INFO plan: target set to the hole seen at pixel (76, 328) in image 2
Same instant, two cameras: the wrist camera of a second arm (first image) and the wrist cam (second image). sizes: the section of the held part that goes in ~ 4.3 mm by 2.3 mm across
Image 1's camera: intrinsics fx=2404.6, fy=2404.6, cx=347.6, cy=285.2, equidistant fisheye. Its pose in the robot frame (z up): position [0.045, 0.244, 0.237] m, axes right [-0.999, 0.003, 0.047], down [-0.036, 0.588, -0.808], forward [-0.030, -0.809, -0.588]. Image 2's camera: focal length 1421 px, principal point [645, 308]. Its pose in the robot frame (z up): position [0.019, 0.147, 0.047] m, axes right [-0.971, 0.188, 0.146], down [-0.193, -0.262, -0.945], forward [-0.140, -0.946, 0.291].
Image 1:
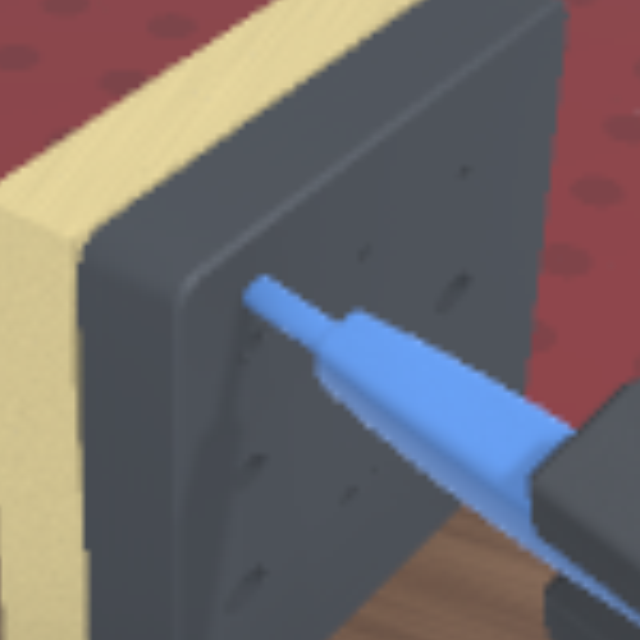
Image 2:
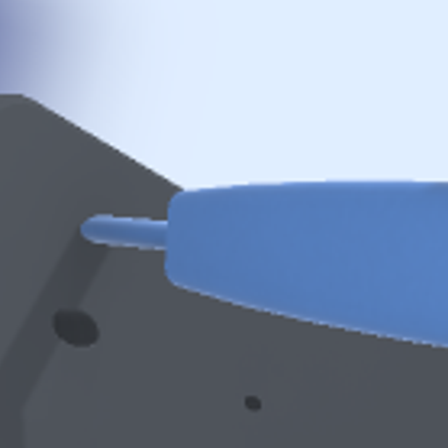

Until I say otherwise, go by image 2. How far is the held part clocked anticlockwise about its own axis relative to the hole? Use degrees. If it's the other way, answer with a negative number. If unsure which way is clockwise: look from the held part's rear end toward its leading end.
20
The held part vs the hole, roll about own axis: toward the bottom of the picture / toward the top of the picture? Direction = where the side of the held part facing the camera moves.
Down
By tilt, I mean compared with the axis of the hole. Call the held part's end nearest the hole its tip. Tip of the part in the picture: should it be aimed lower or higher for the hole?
lower
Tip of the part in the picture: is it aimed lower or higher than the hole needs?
higher
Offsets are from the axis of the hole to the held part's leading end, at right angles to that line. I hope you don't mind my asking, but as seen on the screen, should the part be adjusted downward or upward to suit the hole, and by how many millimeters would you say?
Downward, 8 mm
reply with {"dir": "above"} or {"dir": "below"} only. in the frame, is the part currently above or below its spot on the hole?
{"dir": "above"}
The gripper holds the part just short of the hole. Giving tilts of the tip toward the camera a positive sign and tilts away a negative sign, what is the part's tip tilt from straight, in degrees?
-7°
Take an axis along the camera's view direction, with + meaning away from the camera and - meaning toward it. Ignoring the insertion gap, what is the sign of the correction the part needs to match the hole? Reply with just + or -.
-
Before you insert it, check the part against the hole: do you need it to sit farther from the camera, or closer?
Closer
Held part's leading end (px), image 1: [253, 289]
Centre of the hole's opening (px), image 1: [251, 345]
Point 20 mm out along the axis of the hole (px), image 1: [399, 413]
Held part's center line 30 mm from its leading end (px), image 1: [464, 430]
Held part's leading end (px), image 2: [102, 229]
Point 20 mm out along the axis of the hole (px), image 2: [273, 332]
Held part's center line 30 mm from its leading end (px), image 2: [372, 255]
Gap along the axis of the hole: 0 mm
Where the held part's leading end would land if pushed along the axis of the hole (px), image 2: [98, 229]
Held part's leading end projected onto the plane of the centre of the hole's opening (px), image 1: [250, 287]
